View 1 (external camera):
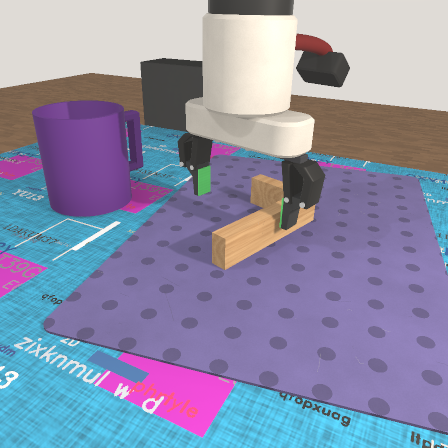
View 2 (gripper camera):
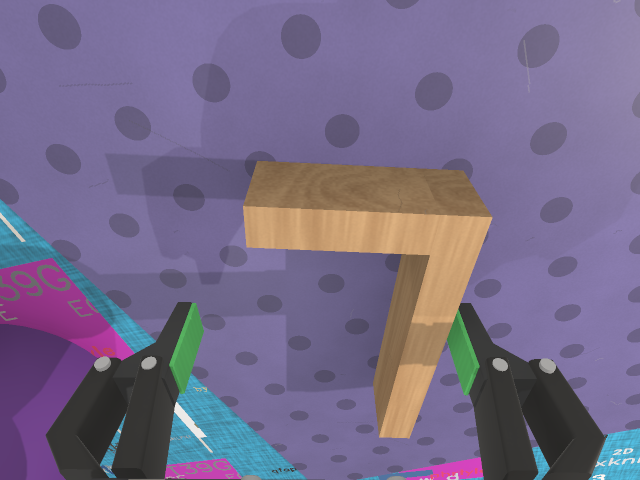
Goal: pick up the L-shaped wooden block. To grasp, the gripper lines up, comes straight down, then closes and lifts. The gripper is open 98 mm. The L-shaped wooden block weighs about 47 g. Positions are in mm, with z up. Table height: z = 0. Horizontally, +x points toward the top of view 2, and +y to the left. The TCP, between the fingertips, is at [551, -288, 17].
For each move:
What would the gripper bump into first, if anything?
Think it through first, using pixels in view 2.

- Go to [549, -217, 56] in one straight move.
Path of the gripper's tip: [323, 317] to [102, 411]
Height above the table: 17 mm to 56 mm
After 4 mm, a finger hits the L-shaped wooden block at [450, 328].
Answer: The L-shaped wooden block
